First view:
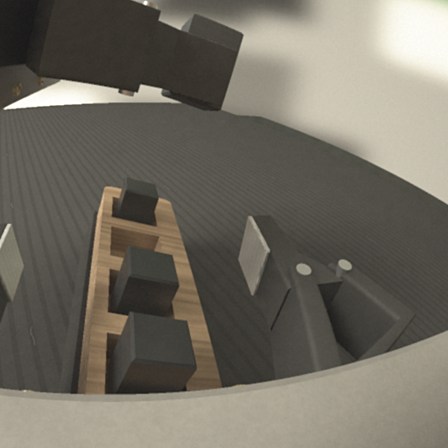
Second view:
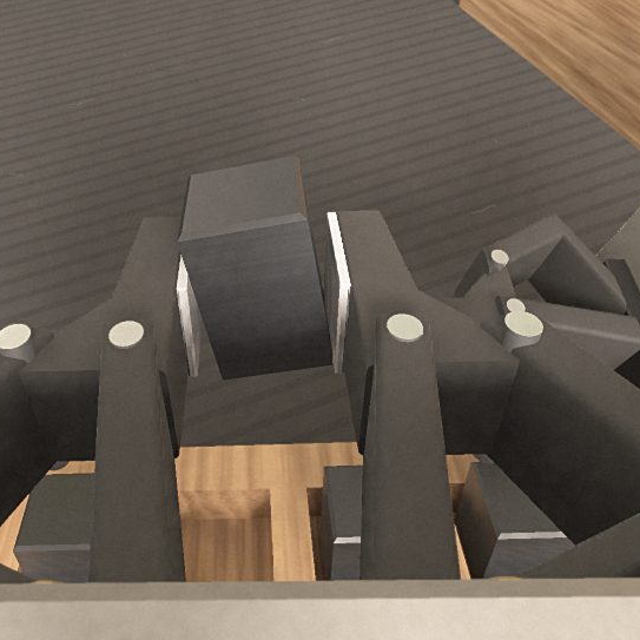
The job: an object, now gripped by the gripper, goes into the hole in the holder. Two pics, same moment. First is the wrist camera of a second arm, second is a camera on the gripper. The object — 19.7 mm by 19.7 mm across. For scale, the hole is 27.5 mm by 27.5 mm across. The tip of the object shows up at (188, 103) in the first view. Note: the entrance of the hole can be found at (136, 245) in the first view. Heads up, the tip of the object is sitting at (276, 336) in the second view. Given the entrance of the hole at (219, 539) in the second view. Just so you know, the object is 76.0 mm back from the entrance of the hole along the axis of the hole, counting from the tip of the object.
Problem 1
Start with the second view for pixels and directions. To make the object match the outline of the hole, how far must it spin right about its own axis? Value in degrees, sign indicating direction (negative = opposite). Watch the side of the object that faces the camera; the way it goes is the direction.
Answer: +1

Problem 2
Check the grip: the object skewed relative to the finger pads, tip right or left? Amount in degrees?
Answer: right, 10 degrees

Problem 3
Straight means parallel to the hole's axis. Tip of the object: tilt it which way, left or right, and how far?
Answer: 9° to the left

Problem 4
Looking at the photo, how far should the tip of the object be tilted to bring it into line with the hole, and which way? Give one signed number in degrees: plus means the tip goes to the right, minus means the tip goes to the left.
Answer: -9°

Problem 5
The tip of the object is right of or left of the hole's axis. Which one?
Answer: right

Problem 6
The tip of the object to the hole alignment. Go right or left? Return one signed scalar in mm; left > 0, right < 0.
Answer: +15.6

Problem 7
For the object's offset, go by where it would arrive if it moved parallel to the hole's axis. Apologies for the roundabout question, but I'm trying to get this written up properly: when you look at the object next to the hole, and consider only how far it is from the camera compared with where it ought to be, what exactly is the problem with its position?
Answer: It's too close to the camera

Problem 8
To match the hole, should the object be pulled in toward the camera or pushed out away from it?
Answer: Pushed out
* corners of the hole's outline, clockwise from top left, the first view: (111, 225), (159, 236), (165, 266), (110, 255)
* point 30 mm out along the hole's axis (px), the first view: (154, 193)
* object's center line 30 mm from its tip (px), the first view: (210, 32)
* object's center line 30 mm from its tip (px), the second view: (243, 202)
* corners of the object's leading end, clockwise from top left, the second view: (231, 311), (320, 297), (329, 365), (228, 379)
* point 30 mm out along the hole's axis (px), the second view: (211, 472)
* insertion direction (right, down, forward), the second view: [0.05, 0.82, 0.57]
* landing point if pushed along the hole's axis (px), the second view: (280, 543)
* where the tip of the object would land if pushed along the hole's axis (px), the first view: (135, 262)
